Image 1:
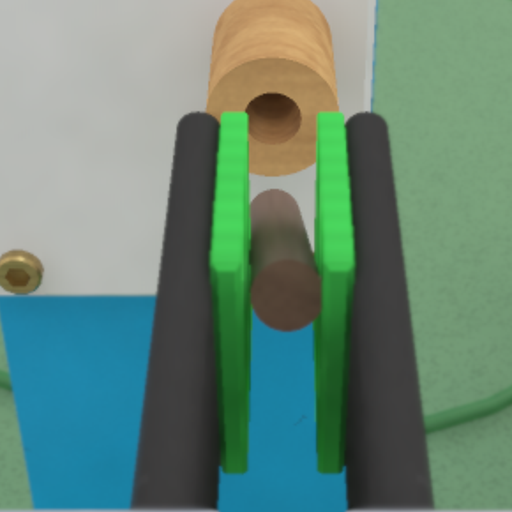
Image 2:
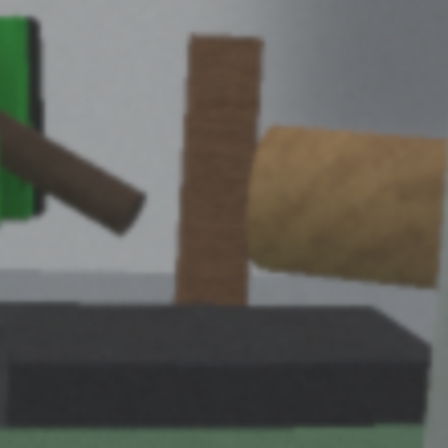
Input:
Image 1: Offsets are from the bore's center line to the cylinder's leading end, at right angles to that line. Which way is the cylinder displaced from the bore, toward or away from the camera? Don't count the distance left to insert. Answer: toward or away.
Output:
away
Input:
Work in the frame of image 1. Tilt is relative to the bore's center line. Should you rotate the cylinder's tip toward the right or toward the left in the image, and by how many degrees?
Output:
Toward the right, 2°
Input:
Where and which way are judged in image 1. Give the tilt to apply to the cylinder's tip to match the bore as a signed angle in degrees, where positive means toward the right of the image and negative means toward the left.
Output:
+2°
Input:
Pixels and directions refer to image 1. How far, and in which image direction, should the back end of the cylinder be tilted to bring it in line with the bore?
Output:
2° to the left
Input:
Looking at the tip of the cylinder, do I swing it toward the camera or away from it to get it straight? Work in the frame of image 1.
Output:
Toward
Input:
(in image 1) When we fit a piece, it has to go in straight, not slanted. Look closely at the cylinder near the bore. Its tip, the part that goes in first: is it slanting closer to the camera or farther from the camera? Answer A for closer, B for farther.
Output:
B
